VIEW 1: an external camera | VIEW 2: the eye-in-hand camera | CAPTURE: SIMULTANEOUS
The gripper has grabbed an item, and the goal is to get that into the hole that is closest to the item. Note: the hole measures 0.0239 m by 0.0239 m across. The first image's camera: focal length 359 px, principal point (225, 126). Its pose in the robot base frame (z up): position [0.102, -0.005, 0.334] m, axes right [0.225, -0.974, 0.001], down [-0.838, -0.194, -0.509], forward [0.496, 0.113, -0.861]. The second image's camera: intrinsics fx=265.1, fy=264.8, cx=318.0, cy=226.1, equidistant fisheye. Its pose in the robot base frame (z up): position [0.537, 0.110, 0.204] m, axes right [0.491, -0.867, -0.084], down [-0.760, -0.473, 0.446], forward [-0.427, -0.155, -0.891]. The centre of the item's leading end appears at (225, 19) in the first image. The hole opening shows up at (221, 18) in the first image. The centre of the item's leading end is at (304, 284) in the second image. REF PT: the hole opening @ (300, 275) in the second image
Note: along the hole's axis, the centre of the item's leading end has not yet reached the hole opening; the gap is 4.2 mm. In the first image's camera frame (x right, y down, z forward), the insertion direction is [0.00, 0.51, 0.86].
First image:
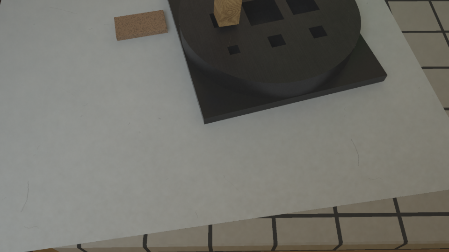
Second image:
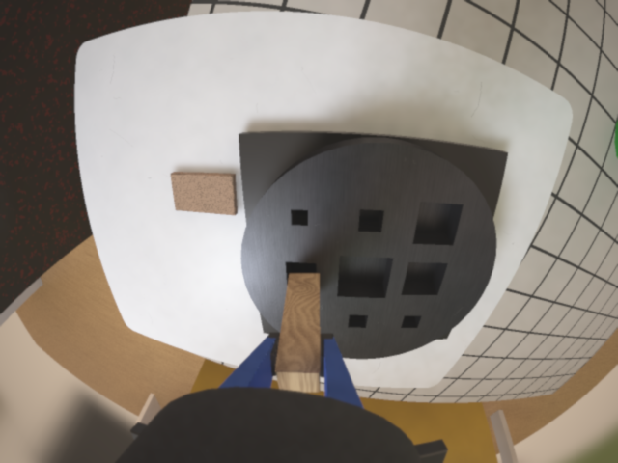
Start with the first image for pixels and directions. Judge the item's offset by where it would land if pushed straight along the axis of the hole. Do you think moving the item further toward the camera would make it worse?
Yes
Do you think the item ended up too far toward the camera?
Yes
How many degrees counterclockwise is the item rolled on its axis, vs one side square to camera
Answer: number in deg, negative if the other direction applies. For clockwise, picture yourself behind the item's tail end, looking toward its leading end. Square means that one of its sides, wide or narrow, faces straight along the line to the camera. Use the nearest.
21
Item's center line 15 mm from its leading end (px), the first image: (227, 8)
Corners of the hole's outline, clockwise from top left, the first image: (209, 13), (228, 10), (234, 23), (214, 28)
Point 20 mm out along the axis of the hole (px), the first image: (221, 5)
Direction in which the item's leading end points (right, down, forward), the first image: [-0.08, 0.53, 0.84]
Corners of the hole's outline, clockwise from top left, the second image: (285, 261), (316, 263), (315, 287), (286, 285)
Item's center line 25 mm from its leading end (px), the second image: (303, 306)
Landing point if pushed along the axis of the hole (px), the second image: (305, 281)
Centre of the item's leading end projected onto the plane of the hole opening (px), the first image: (225, 21)
